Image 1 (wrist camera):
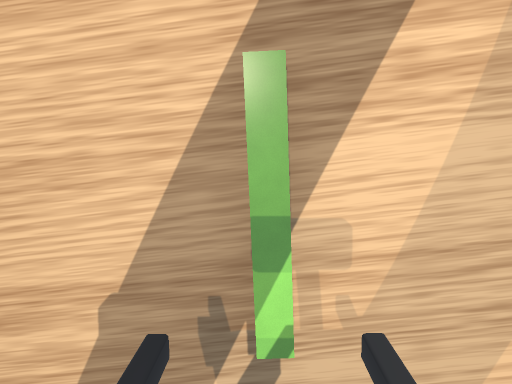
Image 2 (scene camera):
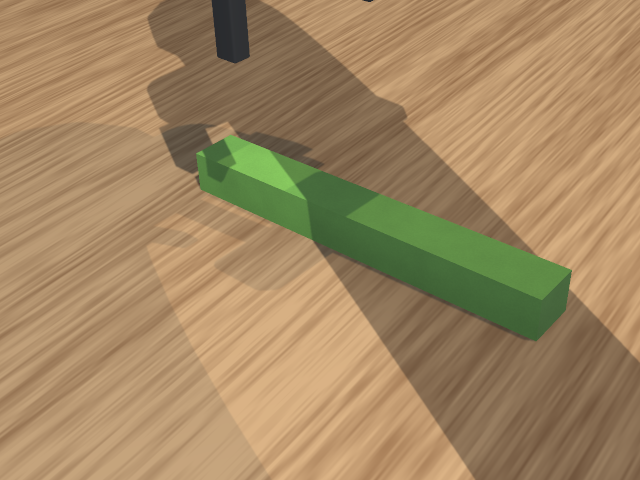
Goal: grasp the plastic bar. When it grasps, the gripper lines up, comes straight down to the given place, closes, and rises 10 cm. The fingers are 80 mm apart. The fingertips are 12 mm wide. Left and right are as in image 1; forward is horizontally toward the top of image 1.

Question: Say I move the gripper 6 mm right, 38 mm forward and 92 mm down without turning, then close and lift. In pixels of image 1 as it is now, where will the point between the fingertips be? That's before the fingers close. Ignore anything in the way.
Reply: [272, 211]

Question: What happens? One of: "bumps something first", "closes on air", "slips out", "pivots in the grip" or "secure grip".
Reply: secure grip

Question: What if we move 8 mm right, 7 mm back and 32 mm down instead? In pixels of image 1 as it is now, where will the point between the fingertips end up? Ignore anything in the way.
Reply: [279, 320]

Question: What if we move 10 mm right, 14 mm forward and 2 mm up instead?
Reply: [289, 318]

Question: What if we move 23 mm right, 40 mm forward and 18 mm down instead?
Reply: [314, 241]

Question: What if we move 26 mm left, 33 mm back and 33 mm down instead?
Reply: [215, 364]

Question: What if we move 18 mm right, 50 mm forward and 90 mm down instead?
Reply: [289, 195]

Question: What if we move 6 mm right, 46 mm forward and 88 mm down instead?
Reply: [272, 202]

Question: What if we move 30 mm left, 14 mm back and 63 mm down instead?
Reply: [215, 302]
